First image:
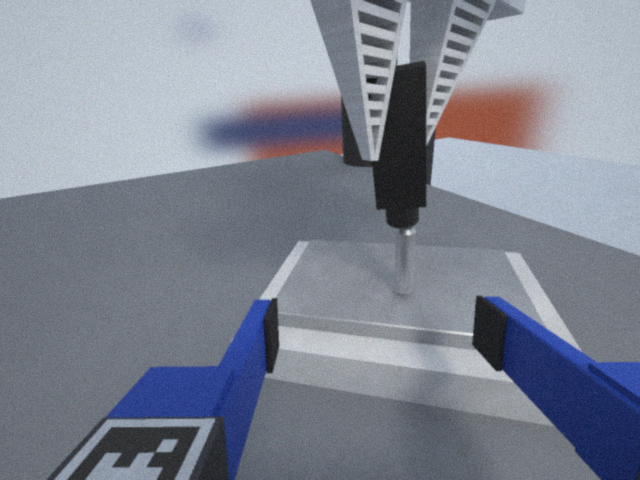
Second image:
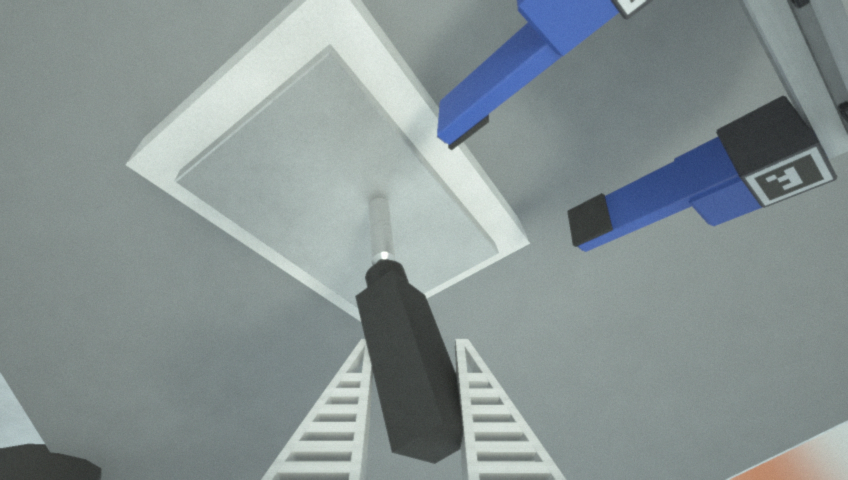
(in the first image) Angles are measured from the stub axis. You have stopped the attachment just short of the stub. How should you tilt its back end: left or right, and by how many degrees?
Right, 5°
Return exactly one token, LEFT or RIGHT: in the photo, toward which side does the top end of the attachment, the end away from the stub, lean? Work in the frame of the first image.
LEFT
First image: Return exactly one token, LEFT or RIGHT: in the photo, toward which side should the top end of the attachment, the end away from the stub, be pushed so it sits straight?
RIGHT
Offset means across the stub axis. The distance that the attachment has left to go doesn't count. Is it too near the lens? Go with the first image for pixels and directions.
No
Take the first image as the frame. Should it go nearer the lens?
Yes
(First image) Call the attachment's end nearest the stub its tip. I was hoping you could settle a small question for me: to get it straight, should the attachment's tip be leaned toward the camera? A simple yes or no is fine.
Yes
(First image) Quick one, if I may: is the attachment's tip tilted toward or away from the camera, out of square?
Away
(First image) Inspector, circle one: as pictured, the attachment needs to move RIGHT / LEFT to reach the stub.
Right
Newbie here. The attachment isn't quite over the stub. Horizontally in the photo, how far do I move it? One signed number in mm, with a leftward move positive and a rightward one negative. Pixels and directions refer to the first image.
-2 mm
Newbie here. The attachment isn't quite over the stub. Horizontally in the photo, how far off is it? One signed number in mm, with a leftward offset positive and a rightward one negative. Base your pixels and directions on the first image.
+2 mm
